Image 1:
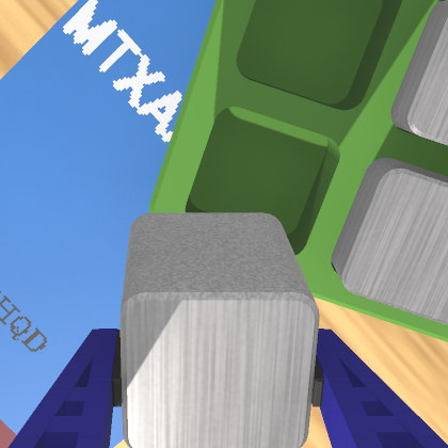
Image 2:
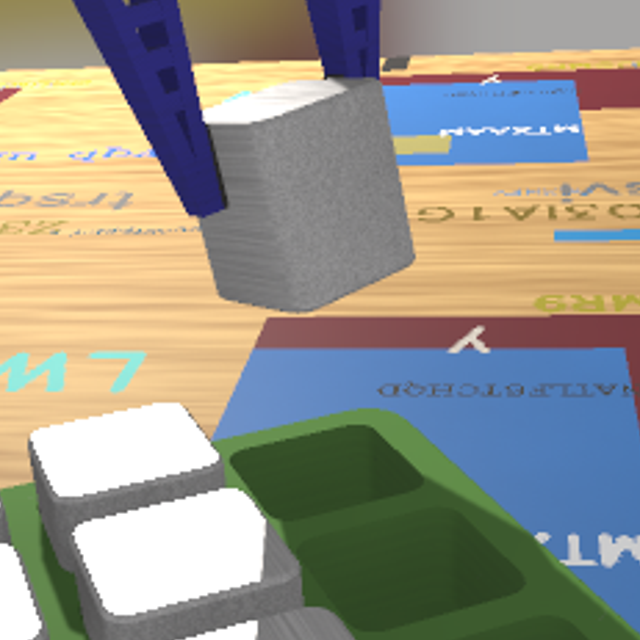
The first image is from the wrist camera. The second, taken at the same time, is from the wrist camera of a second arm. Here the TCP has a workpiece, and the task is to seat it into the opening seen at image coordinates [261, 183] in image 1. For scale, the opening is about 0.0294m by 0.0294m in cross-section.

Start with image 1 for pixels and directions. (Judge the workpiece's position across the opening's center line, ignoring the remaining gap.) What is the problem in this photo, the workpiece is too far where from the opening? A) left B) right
A

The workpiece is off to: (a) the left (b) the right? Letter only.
a

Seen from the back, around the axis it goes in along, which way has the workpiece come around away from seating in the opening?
Counterclockwise

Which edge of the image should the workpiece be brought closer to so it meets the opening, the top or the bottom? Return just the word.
top

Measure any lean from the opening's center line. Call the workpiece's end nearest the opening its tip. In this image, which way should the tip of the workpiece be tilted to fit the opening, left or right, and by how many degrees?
Right, 5 degrees

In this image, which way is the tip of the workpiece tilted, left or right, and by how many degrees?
Left, 5 degrees

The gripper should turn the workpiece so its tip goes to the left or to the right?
So the tip goes to the right.

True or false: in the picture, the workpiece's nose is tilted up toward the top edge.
True

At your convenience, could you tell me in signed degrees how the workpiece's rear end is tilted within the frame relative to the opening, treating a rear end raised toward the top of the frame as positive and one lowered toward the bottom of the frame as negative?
-8°

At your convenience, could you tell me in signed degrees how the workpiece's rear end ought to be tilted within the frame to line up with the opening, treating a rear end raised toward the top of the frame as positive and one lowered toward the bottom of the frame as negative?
+8°
